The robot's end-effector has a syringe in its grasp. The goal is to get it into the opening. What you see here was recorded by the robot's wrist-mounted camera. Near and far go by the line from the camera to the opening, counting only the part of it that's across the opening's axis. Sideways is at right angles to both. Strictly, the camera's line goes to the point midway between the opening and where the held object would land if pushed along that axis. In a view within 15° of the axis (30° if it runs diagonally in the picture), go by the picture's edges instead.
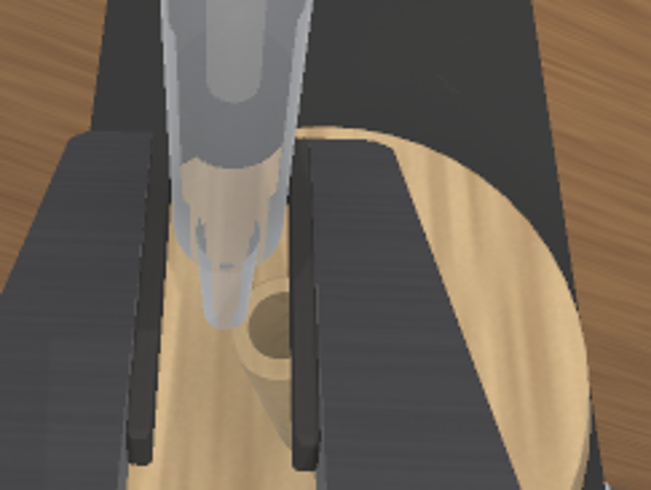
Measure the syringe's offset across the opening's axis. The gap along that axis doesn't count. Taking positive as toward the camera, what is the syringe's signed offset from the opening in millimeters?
-2.8 mm
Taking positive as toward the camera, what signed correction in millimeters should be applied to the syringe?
+2.8 mm
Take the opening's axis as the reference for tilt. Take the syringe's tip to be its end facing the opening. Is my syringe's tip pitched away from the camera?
Yes.
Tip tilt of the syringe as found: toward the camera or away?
As found, the tip is tilted 13° away from the camera.
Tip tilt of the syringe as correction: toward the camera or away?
As correction, the tip should be tilted 13° toward the camera.
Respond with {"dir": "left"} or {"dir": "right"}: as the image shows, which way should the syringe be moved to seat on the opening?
{"dir": "right"}
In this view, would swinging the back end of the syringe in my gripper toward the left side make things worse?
No
